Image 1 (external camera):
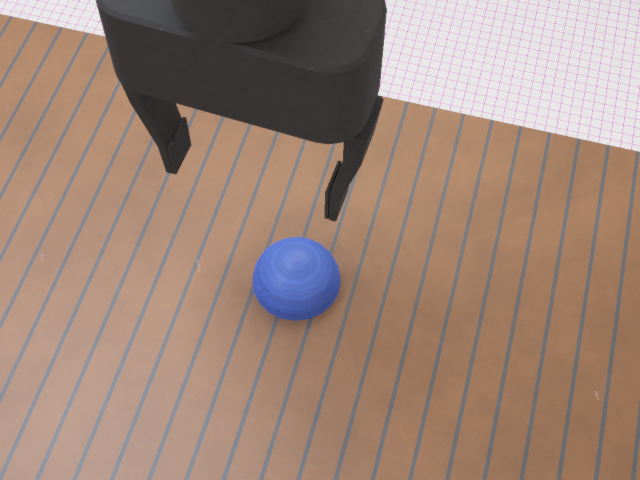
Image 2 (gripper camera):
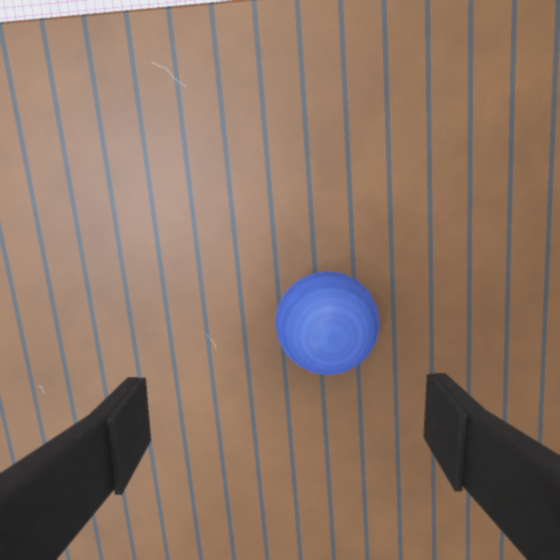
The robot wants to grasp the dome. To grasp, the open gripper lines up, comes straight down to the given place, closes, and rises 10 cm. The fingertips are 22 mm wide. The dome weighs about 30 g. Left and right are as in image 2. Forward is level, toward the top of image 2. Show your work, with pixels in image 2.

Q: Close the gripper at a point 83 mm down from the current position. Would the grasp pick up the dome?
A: Open fingertips: (199, 329) and (371, 327)
Their height above the table: 18 mm
Way in: a finger hits the dome at (372, 331).
Answer: No
